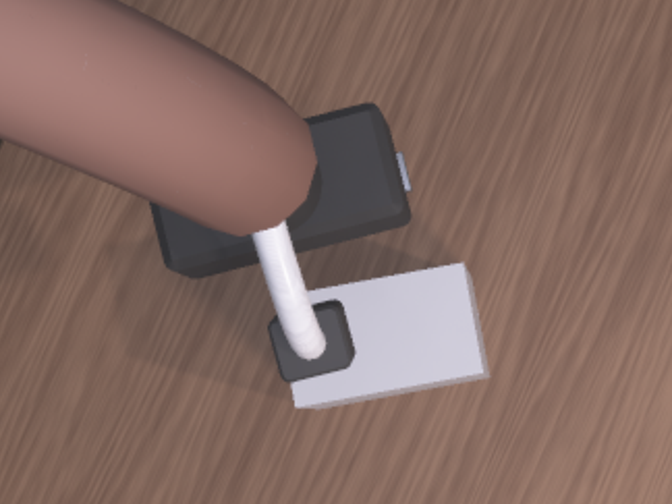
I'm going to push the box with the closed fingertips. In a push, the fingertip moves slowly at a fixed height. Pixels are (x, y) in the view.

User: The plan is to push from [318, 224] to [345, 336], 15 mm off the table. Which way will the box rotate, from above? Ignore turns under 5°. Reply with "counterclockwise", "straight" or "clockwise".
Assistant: counterclockwise
